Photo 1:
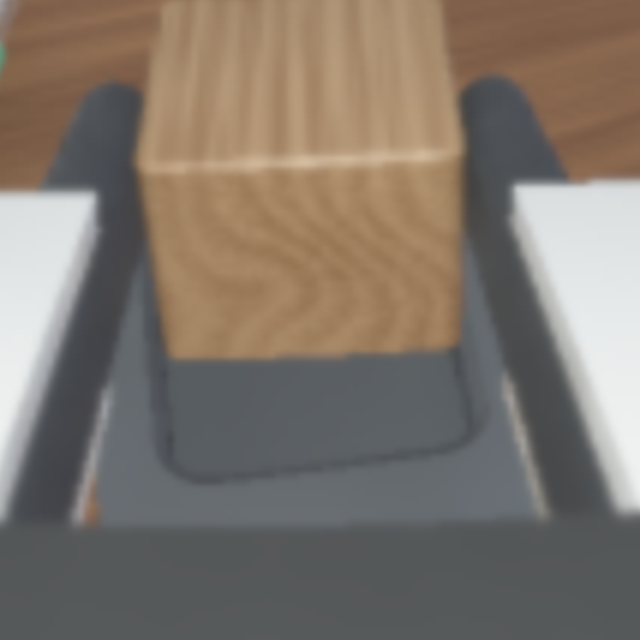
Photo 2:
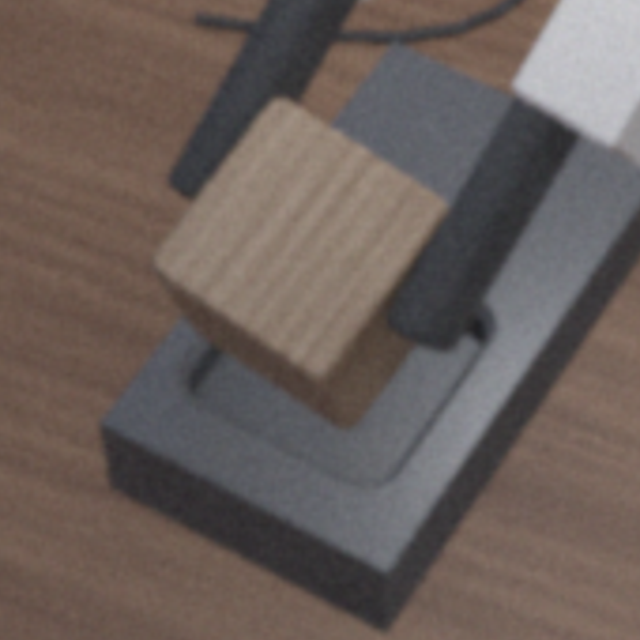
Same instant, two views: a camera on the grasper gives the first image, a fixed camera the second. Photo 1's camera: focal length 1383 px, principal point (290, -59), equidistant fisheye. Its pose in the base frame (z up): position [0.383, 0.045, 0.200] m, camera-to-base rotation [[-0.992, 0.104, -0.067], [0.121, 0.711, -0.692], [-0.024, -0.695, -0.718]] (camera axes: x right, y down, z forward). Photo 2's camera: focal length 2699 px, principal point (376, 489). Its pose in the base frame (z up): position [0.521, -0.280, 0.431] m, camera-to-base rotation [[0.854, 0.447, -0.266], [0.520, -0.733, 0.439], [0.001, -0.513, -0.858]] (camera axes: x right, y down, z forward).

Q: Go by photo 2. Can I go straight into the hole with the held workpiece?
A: Not yet. Tilt the held workpiece's top 9 degrees right and 15 degrees away from the camera, pivoting on its bottom. Roll it 7 degrees counterclockwise, as seen from its top. Then guide it straight in.
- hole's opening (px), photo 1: (306, 322)
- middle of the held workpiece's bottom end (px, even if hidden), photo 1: (312, 261)
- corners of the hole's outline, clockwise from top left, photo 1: (148, 216), (425, 183), (481, 434), (171, 475)
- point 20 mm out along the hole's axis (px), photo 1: (304, 251)
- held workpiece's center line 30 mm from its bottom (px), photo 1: (299, 77)
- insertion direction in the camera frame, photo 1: [0.02, 0.70, 0.72]
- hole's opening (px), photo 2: (336, 350)
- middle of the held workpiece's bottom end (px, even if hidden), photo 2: (329, 298)
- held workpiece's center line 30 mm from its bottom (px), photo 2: (298, 237)
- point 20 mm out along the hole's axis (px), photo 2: (335, 286)
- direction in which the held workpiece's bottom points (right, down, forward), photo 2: [0.15, 0.27, 0.95]
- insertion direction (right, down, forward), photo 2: [0.00, 0.51, 0.86]
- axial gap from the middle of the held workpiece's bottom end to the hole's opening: 16 mm
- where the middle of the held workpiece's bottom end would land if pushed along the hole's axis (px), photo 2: (330, 349)
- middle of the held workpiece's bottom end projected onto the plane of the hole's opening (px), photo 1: (313, 318)

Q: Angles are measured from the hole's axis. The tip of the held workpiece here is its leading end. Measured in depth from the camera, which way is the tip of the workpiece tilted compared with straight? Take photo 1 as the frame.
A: Toward the camera

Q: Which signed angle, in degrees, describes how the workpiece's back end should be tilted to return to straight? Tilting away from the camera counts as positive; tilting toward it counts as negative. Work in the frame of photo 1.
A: -17°
